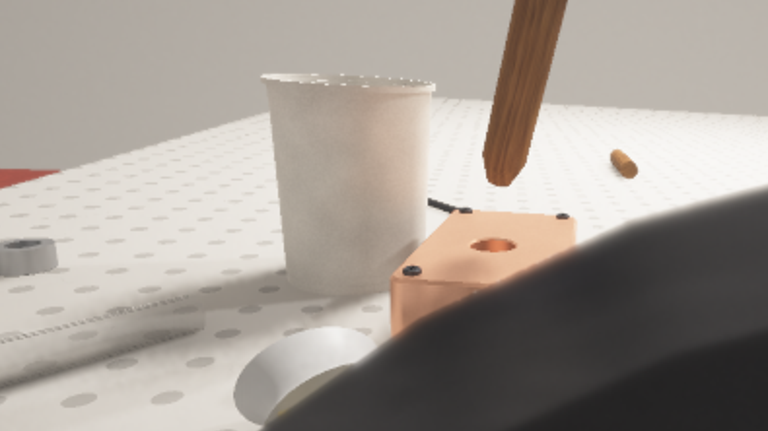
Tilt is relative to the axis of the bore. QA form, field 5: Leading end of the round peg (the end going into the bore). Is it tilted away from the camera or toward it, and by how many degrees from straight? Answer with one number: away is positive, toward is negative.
19°
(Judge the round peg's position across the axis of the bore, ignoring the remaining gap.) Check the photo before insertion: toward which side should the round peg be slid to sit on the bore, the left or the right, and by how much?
The left, 1 mm
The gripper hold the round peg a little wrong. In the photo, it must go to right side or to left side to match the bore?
Left side
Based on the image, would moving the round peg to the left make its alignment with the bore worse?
No
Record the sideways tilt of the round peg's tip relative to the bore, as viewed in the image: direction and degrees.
Left, 10°
